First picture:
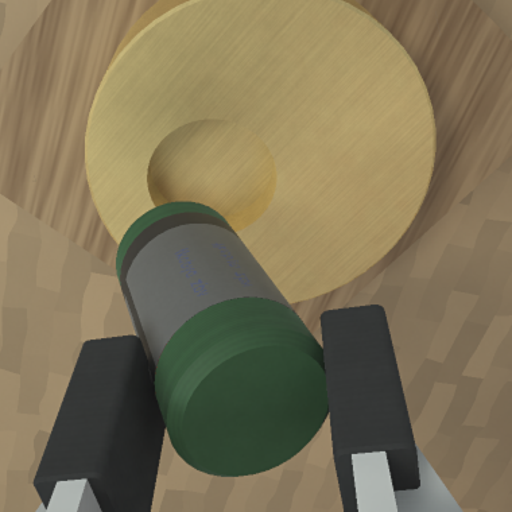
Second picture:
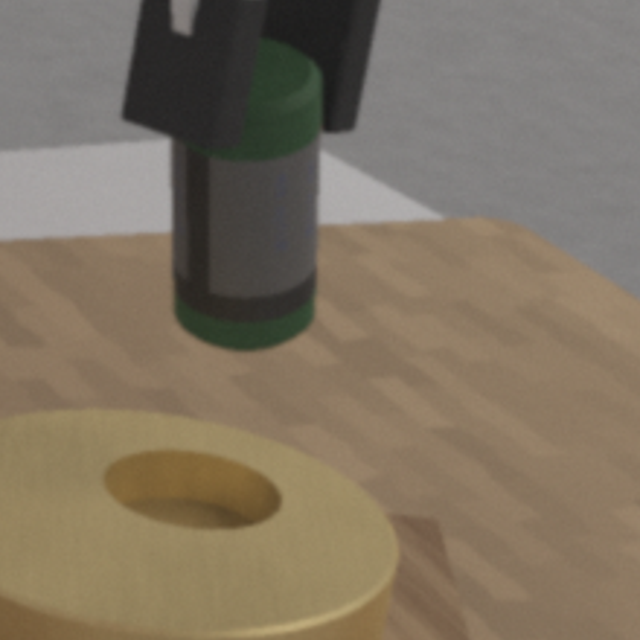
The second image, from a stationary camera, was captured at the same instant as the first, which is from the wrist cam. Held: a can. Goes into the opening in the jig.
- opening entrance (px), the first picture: (212, 180)
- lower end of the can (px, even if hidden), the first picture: (175, 254)
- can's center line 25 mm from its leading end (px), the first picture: (203, 308)
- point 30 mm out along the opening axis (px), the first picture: (213, 233)
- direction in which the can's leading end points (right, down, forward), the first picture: [-0.30, -0.35, 0.89]
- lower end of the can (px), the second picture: (244, 315)
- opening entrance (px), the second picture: (193, 488)
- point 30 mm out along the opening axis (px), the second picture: (213, 356)
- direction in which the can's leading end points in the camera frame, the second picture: [-0.09, 0.79, 0.61]
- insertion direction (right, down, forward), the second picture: [-0.20, 0.91, 0.37]
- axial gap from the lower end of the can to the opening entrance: 36.9 mm
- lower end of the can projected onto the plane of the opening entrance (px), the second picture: (218, 476)
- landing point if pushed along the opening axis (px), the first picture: (181, 186)

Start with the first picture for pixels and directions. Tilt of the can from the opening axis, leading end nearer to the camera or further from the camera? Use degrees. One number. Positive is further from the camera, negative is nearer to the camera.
5.8

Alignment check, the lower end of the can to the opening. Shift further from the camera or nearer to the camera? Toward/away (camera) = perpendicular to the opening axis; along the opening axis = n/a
nearer

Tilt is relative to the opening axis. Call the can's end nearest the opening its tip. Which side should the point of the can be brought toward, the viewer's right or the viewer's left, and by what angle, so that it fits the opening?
The viewer's right, 15.4°

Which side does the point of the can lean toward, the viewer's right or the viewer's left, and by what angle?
The viewer's left, 15.4°

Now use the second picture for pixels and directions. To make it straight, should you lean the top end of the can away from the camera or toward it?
away

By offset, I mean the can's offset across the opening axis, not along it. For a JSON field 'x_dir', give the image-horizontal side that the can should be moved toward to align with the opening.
left

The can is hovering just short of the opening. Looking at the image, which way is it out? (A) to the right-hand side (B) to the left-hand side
A
